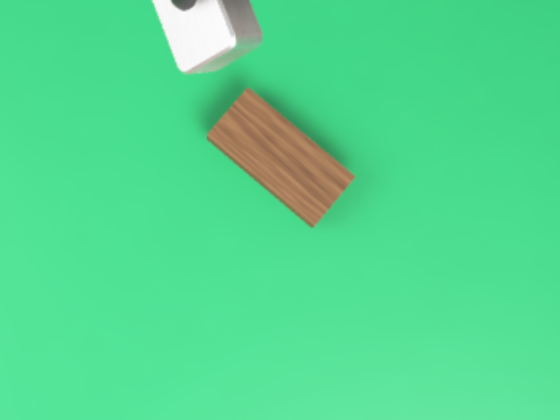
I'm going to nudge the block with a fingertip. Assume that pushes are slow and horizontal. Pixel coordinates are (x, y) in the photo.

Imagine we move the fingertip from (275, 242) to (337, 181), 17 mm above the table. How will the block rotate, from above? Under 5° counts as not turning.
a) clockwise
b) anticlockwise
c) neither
b
